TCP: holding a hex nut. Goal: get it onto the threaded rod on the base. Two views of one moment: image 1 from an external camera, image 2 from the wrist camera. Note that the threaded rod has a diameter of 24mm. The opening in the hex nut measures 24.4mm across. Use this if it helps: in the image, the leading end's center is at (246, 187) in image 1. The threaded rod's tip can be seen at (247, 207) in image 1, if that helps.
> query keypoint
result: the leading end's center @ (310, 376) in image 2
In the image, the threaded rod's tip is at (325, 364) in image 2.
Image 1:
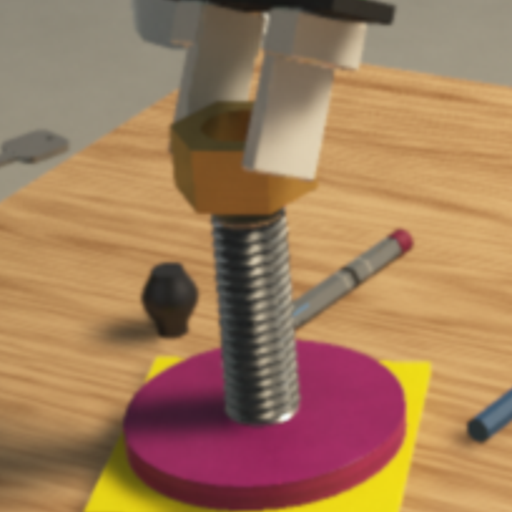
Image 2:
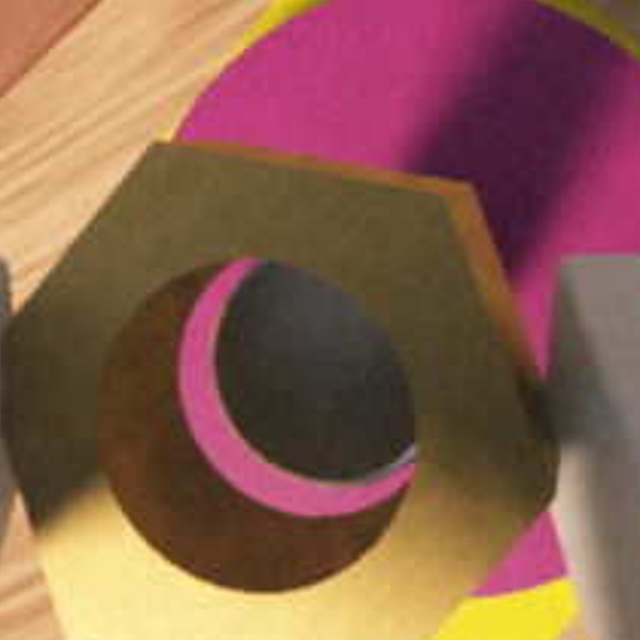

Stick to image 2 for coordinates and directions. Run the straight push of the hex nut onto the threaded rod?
Yes. It's lined up and straight, so guide it straight on.
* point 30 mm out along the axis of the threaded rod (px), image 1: (240, 116)
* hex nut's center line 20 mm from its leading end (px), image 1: (241, 126)
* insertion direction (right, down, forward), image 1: [0.02, 0.93, 0.36]
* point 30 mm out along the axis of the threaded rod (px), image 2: (239, 434)
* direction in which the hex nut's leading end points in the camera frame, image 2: [0.23, 0.03, 0.97]
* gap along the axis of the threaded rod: 6.6 mm
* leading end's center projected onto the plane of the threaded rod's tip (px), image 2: (325, 364)
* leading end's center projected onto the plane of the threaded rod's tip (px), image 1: (247, 207)
